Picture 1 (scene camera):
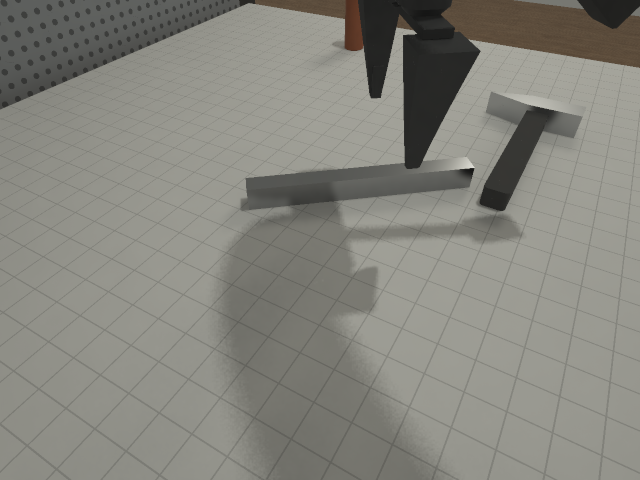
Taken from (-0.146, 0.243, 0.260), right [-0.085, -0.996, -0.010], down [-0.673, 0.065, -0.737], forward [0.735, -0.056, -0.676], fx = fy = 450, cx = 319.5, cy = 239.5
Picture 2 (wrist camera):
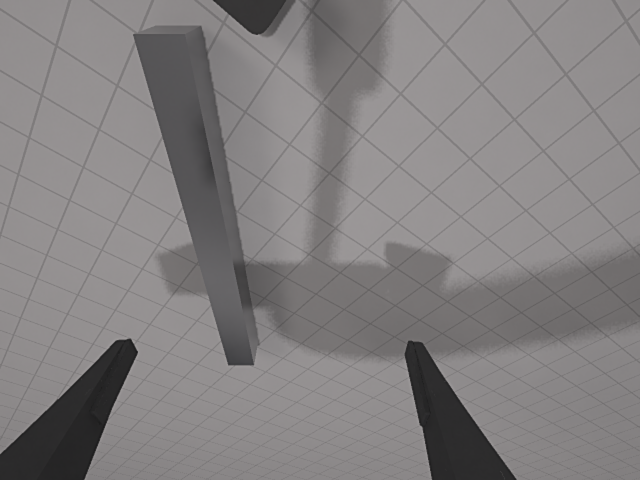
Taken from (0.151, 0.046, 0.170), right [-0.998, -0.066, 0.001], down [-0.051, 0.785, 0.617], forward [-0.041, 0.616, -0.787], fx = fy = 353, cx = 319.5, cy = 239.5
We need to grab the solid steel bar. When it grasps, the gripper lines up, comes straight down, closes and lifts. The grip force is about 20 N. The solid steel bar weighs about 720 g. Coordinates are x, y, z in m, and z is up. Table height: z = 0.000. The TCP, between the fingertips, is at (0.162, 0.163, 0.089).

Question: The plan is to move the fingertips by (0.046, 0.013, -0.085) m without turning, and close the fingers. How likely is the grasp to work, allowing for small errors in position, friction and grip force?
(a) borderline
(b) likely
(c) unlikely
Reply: b

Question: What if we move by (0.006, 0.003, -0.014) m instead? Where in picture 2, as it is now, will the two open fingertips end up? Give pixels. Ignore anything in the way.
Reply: (135, 321) and (383, 323)
